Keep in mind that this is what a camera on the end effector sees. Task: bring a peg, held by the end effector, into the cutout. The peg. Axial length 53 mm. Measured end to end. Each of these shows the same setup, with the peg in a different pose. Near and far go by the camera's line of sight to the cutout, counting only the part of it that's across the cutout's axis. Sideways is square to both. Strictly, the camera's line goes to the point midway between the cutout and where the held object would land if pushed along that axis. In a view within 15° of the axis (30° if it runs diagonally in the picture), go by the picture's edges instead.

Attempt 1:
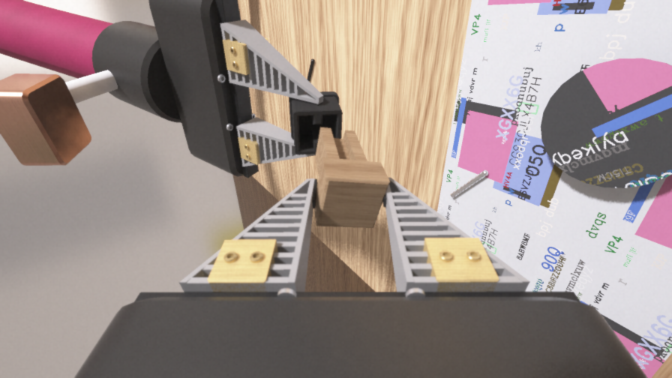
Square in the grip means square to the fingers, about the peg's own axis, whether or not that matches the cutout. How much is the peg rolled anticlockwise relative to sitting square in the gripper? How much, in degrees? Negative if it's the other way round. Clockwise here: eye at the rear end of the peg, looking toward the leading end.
-13

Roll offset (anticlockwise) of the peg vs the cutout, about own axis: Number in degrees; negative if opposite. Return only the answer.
-9

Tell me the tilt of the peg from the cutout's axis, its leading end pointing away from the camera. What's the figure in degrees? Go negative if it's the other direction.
0

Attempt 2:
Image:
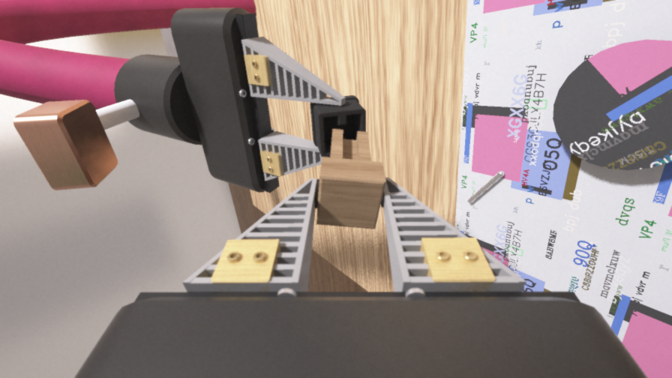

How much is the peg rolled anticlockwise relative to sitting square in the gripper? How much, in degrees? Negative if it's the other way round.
-7

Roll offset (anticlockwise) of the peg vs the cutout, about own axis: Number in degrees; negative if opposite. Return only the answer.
-7

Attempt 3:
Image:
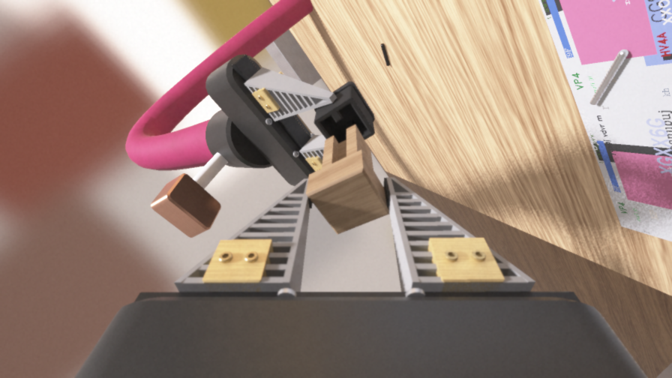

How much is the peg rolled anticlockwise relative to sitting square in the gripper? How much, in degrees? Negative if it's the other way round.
+28

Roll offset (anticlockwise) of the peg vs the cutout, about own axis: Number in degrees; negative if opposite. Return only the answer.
-4

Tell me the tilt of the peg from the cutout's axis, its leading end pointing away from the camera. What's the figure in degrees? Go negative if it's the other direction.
0

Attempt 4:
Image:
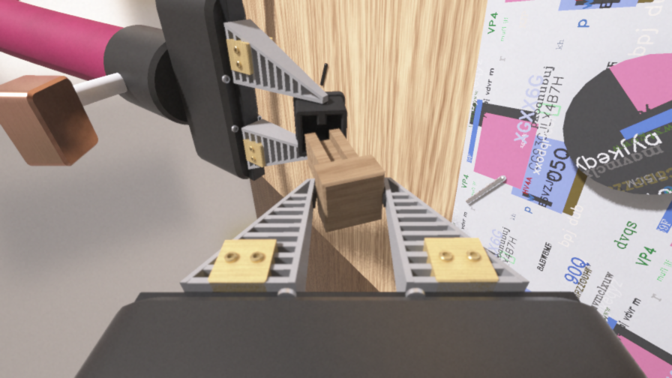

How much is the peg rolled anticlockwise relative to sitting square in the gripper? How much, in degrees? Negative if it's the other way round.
0

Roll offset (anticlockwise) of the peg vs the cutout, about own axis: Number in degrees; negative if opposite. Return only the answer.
+3

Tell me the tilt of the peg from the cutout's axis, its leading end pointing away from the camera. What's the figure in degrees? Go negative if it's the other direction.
-1

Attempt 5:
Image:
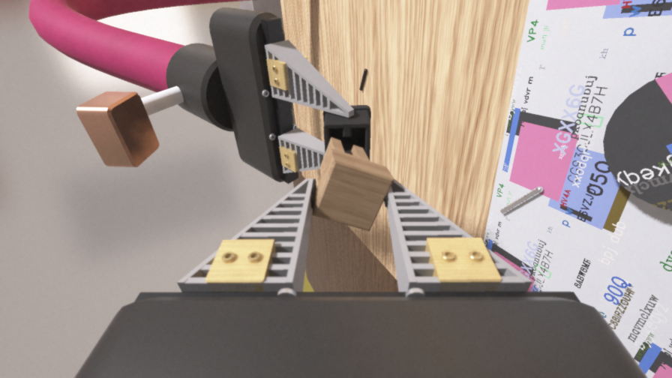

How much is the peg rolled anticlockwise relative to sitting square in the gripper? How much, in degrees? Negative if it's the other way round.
-22

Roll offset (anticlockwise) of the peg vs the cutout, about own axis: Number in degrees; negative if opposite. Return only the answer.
-23

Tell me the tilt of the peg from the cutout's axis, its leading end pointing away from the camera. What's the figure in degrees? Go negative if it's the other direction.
+12
